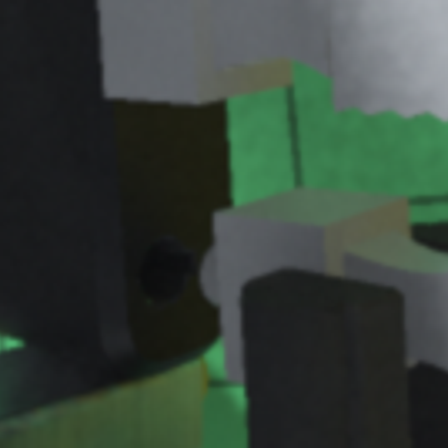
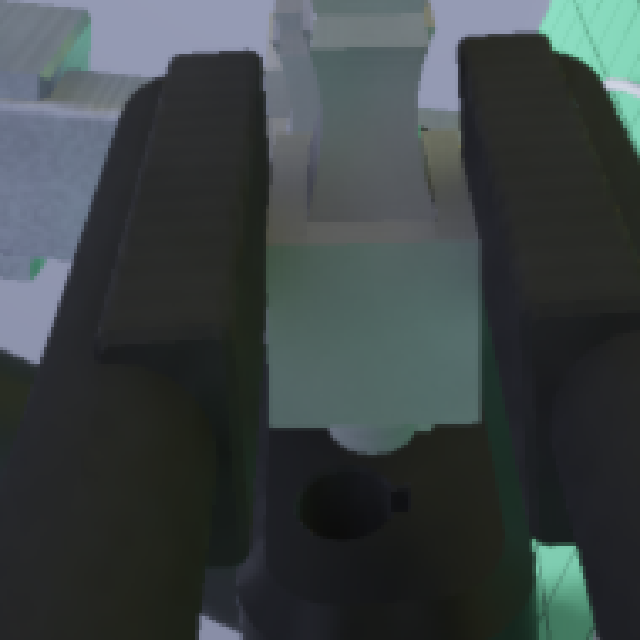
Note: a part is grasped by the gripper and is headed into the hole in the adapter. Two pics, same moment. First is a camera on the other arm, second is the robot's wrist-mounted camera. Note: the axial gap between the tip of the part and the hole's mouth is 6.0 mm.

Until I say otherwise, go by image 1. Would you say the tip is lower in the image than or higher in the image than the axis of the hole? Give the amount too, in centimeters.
0.11 cm higher

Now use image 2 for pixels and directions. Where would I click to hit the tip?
[372, 425]

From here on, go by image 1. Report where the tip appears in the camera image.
[220, 273]

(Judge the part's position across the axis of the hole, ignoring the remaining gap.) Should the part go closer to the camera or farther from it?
Closer

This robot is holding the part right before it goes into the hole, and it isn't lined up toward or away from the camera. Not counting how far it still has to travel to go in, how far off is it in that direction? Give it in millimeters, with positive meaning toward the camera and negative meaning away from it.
-2.2 mm

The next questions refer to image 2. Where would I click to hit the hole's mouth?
[345, 501]

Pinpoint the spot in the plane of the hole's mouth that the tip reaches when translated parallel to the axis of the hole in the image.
[377, 497]

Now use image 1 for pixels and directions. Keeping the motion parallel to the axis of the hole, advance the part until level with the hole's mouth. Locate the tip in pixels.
[180, 264]

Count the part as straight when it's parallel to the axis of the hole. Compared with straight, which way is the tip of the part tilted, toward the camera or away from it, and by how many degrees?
Toward the camera, 2°

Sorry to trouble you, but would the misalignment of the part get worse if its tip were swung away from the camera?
No

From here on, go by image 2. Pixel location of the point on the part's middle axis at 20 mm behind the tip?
[368, 175]

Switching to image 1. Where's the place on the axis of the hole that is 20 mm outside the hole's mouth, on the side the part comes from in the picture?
[308, 302]

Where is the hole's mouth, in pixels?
[165, 271]

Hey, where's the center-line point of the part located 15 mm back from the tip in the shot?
[335, 291]

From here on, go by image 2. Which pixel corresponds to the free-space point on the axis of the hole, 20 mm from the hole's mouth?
[328, 258]

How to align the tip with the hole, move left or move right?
left

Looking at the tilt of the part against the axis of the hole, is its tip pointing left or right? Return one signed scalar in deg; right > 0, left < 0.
-3

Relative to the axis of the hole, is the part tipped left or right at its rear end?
right
